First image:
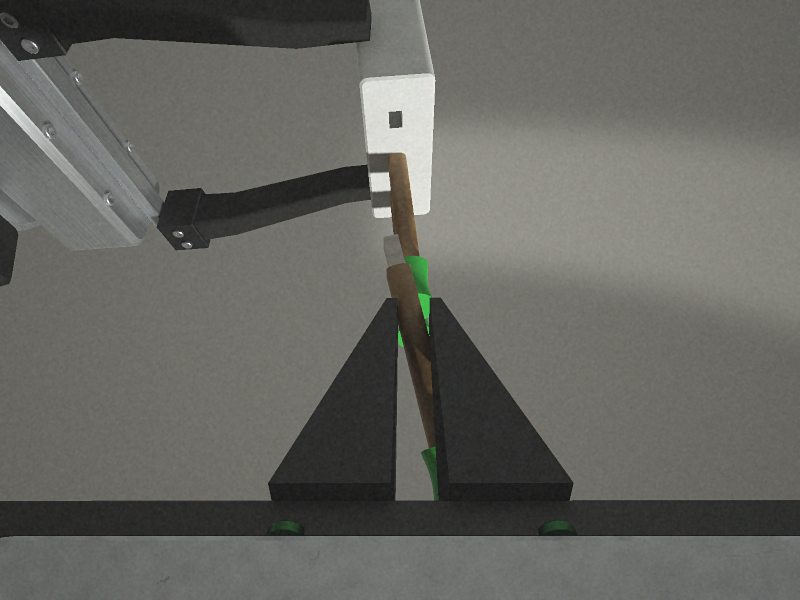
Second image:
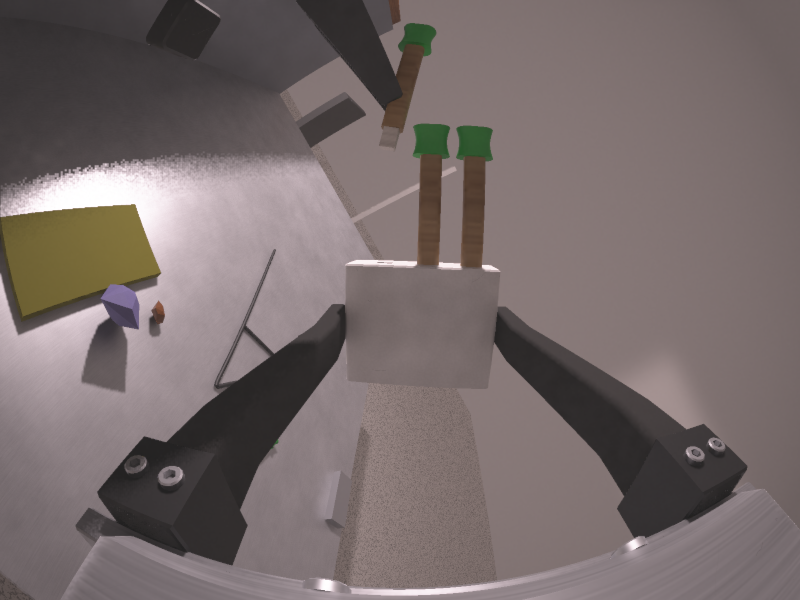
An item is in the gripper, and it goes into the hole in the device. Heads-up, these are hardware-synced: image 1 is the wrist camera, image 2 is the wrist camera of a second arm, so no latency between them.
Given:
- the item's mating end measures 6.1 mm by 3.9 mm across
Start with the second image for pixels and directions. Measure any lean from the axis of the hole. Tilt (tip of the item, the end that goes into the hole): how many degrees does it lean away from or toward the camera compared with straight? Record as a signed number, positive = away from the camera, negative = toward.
-7°
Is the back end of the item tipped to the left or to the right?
right
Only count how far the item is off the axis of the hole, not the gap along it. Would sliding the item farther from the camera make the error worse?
No
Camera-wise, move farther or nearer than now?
Farther
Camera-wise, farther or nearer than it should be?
Nearer
